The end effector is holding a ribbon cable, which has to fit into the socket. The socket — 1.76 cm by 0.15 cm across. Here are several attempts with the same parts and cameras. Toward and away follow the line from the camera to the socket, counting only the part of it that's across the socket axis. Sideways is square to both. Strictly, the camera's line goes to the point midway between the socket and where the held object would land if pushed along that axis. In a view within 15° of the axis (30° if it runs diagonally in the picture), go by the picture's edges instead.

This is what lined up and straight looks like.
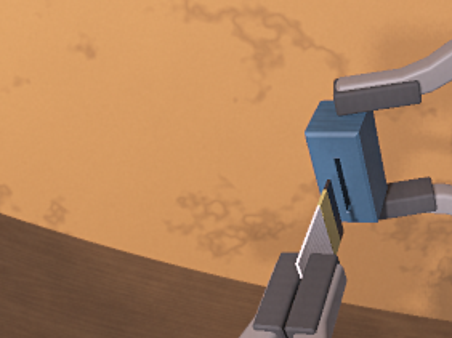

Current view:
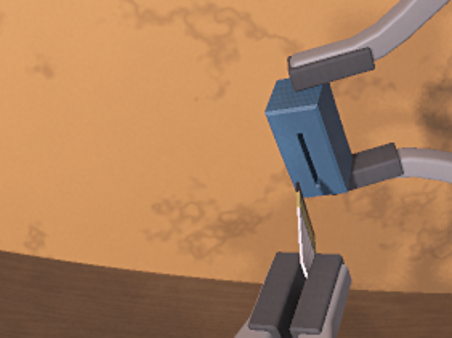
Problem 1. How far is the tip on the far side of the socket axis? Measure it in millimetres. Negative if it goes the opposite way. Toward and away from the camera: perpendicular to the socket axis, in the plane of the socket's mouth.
4.4
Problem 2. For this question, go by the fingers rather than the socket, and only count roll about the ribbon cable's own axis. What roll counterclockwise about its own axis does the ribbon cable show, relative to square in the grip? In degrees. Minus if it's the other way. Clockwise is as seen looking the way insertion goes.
0
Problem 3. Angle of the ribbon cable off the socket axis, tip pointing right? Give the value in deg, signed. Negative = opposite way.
-10
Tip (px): [305, 208]
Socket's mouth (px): [308, 160]
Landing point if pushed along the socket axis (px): [312, 174]
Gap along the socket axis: 13.4 mm

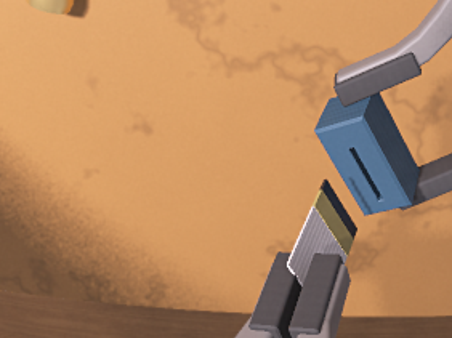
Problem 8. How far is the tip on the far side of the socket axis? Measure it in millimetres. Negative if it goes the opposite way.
3.5
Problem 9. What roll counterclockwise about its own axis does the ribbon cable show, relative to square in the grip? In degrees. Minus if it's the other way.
16
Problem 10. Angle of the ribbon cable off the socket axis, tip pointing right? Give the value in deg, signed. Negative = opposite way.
2
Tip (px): [341, 204]
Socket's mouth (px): [366, 175]
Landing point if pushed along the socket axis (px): [349, 180]
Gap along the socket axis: 10.1 mm

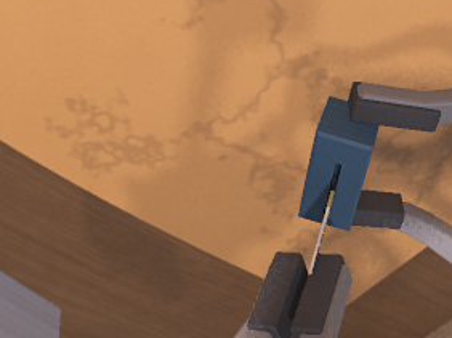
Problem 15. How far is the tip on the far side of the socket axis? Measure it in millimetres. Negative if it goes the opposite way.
3.0
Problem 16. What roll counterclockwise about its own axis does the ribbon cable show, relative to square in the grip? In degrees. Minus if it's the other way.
-23
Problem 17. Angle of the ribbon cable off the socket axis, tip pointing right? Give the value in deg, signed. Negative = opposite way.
0
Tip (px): [329, 204]
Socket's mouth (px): [332, 190]
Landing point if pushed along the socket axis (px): [331, 199]
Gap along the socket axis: 2.1 mm

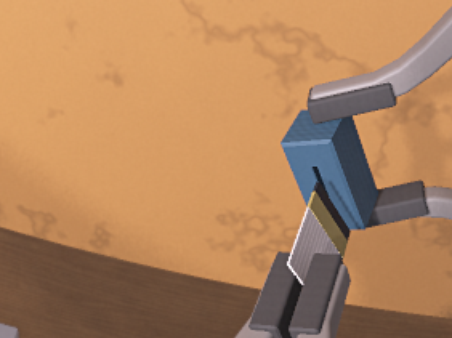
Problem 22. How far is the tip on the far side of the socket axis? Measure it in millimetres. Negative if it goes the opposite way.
-2.2
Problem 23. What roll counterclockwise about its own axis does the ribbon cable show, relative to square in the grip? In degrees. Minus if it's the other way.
17
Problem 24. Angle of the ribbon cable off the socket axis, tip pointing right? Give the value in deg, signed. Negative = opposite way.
-4
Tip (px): [333, 207]
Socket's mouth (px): [325, 194]
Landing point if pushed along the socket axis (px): [339, 194]
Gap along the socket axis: 5.0 mm

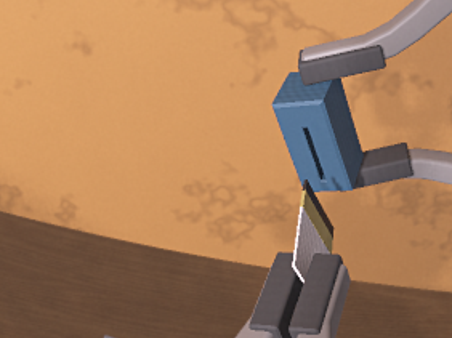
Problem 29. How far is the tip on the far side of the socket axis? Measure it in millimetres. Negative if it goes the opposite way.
3.2
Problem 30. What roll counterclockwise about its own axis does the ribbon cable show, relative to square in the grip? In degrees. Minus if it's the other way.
11
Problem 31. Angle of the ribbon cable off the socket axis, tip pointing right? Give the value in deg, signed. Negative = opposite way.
-8
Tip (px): [319, 204]
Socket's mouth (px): [314, 155]
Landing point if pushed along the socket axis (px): [330, 171]
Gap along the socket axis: 13.0 mm

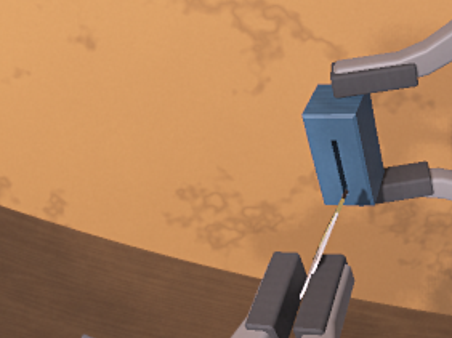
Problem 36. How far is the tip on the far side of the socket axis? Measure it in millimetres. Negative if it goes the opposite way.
5.0
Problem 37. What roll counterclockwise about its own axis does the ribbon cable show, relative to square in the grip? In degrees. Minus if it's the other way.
-31
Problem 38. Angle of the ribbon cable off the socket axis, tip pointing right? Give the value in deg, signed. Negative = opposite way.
2
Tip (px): [335, 214]
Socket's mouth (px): [339, 168]
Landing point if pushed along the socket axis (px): [345, 186]
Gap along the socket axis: 11.5 mm

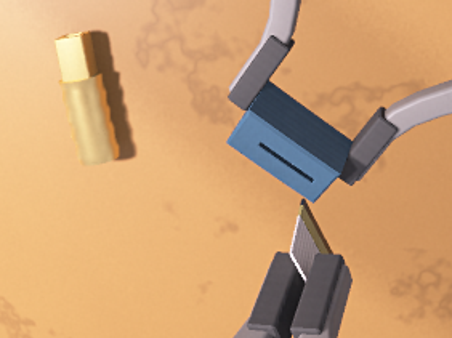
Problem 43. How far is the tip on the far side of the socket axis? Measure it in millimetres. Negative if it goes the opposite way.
3.8
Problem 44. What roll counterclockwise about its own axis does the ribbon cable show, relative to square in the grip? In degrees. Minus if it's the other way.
18
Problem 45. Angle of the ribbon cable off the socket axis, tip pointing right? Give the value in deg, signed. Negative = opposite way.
-4
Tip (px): [317, 226]
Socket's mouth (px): [286, 163]
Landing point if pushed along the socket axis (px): [329, 194]
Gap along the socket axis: 13.0 mm
